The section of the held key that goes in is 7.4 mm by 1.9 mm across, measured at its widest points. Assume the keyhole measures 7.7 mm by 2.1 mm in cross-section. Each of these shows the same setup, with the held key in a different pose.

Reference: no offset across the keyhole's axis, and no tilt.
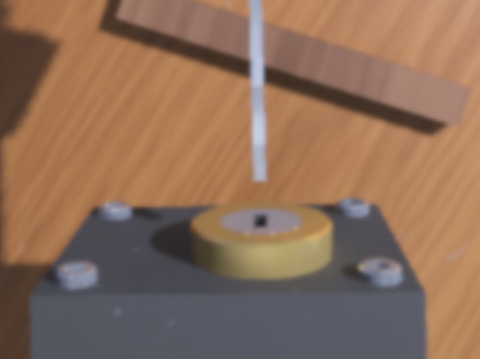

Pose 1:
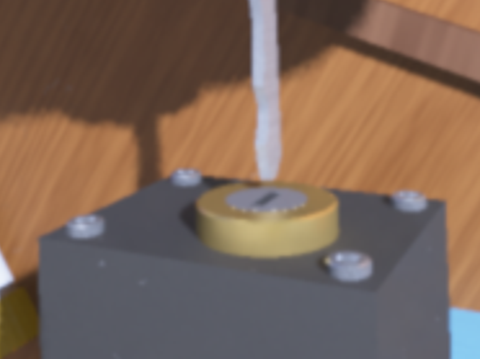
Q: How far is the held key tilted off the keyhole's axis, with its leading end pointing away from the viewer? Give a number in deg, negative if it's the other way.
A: 0.8
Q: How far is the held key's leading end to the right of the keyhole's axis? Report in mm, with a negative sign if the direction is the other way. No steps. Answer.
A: 0.5
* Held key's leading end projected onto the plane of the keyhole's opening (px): (269, 195)

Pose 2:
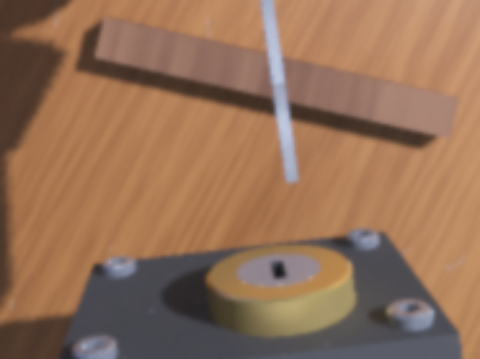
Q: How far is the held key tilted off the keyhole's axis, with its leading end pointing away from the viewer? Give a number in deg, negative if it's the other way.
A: -4.7
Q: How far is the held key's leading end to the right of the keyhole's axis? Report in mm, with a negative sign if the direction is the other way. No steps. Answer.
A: 3.6
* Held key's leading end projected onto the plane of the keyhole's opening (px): (300, 265)

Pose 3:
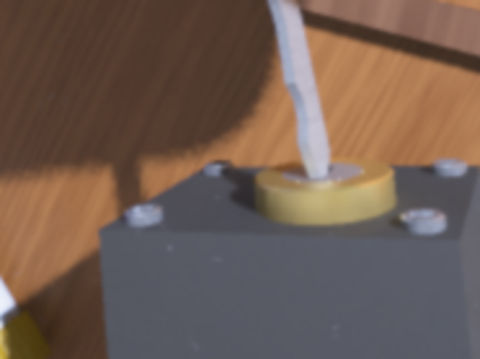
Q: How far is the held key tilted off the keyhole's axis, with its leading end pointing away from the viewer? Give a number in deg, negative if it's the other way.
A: -1.5
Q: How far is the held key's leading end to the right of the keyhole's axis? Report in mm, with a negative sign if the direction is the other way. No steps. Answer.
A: -0.7
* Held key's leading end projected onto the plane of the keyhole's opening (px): (318, 178)

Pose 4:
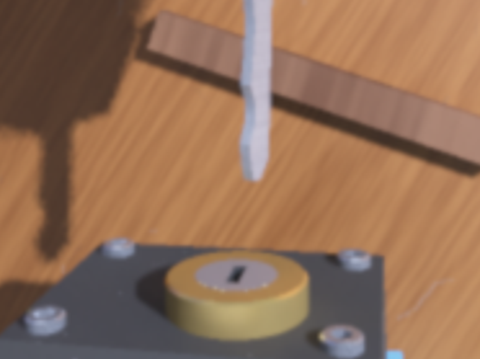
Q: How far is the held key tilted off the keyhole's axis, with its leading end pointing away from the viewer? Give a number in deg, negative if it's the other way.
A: 0.5
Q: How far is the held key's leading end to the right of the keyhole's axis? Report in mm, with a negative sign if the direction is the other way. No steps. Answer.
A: 3.0
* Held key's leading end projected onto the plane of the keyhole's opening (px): (254, 269)

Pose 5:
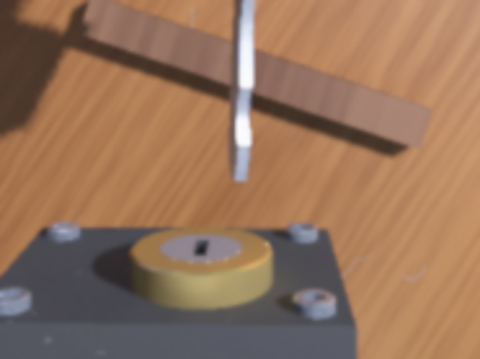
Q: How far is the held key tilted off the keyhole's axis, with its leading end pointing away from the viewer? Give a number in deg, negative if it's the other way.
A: 0.3
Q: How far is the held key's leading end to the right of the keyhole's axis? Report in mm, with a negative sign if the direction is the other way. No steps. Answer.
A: 6.2
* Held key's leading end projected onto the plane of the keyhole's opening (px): (238, 246)

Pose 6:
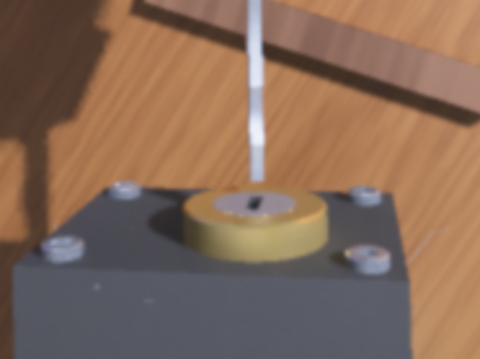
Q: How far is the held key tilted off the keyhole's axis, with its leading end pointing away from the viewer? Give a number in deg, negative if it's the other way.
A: 0.1
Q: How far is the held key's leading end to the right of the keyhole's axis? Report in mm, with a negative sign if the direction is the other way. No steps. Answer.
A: 0.5
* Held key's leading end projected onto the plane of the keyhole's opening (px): (257, 197)

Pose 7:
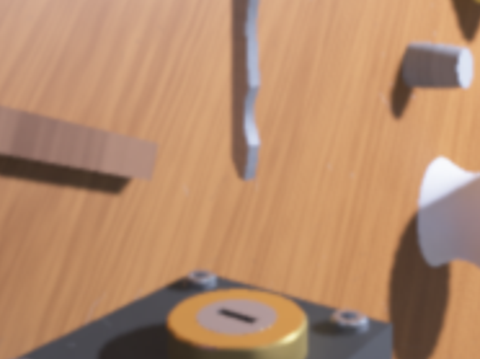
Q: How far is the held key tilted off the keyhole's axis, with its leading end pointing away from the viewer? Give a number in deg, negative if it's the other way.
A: 0.9
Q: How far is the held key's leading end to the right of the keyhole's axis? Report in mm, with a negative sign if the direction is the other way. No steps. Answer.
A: 2.0
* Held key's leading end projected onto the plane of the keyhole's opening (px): (248, 317)
